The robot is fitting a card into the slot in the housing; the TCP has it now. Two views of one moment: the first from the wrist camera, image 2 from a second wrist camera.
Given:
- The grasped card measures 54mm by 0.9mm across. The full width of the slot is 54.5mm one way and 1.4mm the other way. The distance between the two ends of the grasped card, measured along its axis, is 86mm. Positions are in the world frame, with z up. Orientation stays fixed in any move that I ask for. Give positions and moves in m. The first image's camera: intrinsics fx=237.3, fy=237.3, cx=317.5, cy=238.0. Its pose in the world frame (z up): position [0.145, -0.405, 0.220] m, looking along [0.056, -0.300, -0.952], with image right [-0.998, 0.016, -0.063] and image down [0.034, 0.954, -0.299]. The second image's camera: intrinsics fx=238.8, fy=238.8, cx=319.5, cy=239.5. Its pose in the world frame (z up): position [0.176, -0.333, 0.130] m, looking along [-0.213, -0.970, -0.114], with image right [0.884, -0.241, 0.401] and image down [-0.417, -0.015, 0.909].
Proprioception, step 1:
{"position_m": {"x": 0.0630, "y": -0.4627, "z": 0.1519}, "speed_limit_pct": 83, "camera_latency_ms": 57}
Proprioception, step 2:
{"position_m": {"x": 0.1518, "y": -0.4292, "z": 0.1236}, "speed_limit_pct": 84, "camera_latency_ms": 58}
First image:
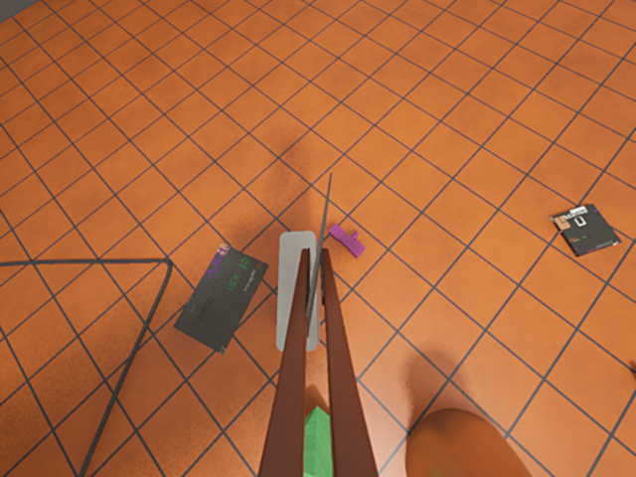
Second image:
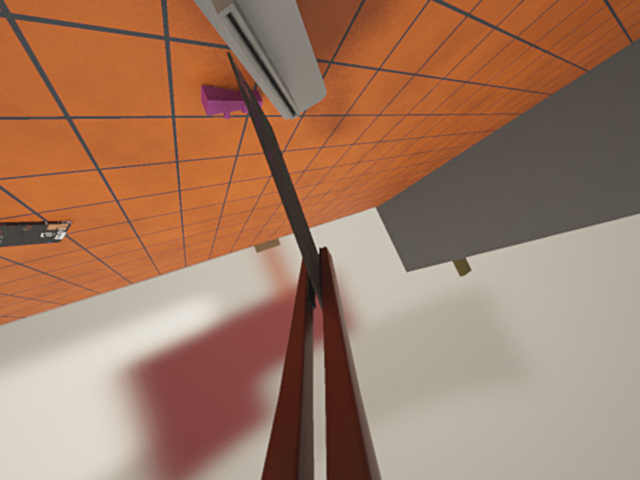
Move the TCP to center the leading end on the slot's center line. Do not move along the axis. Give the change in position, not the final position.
{"x": 0.0086, "y": -0.0022, "z": 0.0000}
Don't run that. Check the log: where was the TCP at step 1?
{"x": 0.0630, "y": -0.4627, "z": 0.1519}
